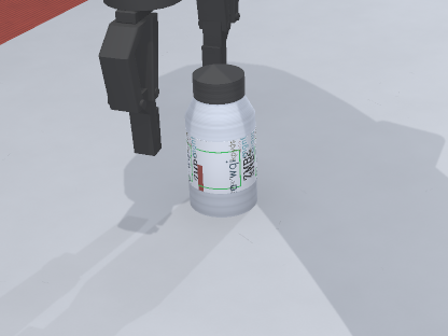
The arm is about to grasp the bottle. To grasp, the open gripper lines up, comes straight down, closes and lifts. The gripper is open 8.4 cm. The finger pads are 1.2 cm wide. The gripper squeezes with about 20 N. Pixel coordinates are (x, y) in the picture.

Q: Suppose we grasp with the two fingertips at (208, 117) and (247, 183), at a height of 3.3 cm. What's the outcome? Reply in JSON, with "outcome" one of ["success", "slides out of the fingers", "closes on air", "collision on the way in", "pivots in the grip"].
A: {"outcome": "success"}
